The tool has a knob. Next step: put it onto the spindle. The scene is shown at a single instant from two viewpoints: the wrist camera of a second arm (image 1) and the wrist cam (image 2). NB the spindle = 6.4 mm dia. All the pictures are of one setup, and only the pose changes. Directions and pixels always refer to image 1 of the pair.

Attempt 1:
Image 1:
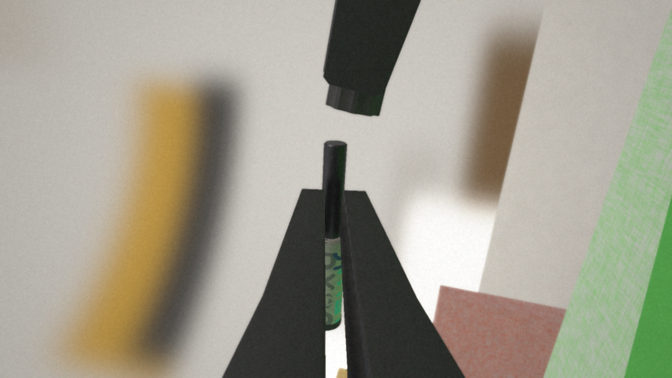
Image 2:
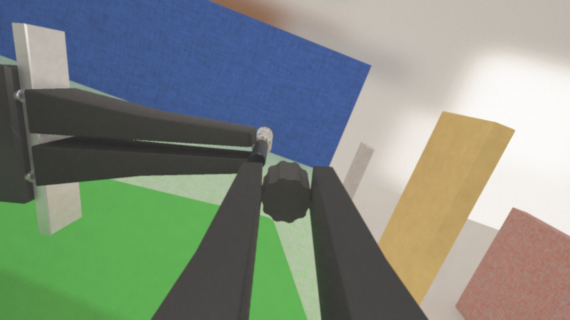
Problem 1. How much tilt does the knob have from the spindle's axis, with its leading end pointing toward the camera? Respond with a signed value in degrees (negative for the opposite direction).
0
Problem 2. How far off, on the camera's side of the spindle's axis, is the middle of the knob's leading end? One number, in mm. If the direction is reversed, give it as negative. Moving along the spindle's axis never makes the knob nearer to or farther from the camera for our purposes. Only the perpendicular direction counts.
-11.3

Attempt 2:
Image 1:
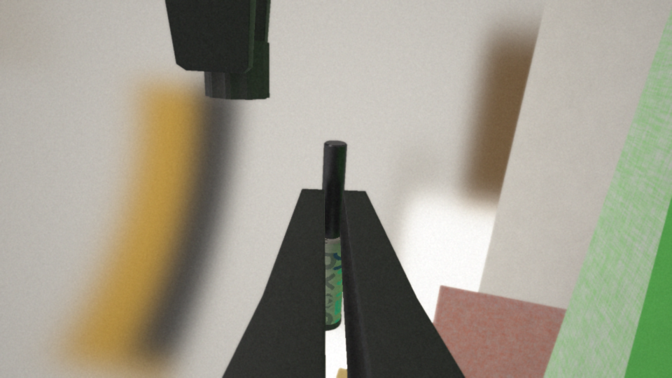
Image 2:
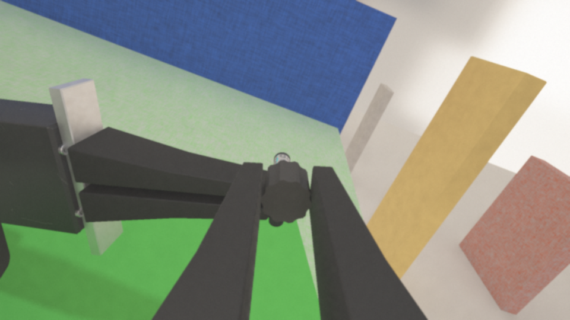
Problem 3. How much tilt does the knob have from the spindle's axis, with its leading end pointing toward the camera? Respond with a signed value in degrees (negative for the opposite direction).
2
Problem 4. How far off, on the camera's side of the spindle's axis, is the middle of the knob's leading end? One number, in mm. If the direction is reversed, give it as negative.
-5.0

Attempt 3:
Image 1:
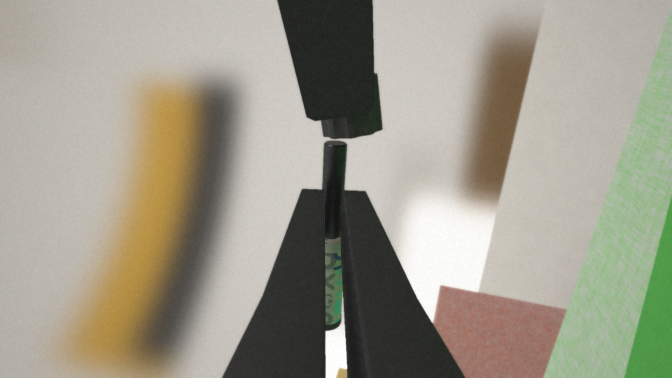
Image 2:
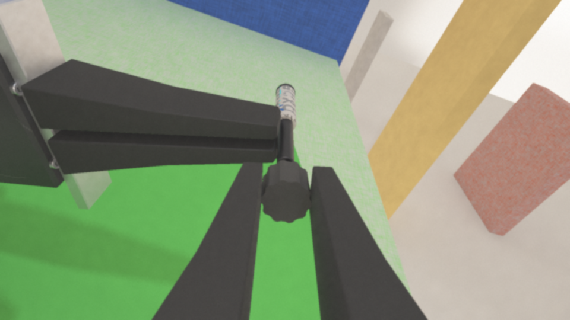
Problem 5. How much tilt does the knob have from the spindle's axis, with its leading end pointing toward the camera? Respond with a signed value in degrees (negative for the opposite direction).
-1
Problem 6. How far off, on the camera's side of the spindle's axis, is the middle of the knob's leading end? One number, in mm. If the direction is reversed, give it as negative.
-0.6

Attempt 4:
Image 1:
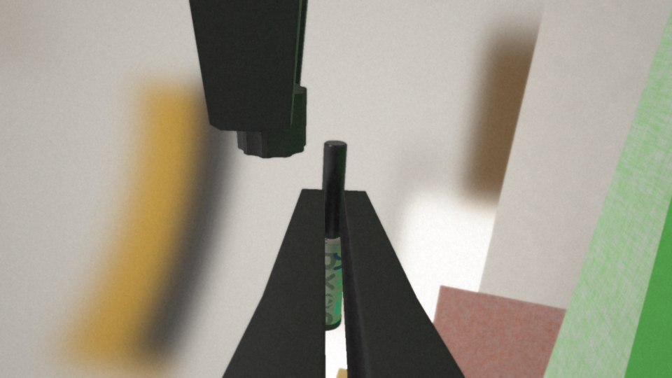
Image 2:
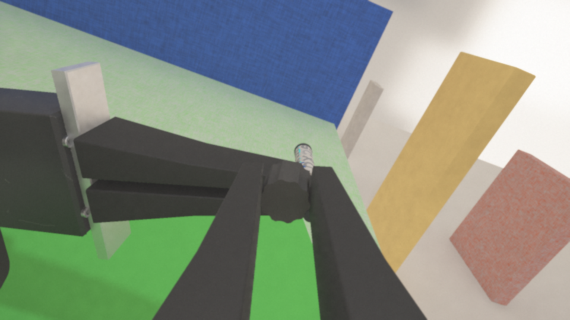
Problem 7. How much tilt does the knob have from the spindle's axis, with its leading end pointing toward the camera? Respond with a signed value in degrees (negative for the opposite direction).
-6
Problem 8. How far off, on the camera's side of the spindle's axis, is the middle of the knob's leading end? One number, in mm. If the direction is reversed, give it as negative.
9.3
